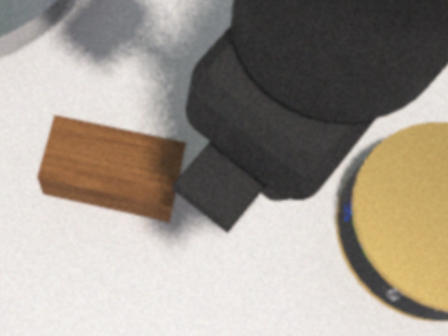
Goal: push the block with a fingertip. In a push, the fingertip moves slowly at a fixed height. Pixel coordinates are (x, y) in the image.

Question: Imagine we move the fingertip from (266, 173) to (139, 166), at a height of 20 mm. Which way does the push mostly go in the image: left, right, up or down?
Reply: left

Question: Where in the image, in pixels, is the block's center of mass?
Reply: (112, 169)

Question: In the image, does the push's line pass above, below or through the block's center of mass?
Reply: Through it

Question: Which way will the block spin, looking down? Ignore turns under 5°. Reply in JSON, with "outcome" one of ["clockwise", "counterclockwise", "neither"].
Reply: {"outcome": "neither"}
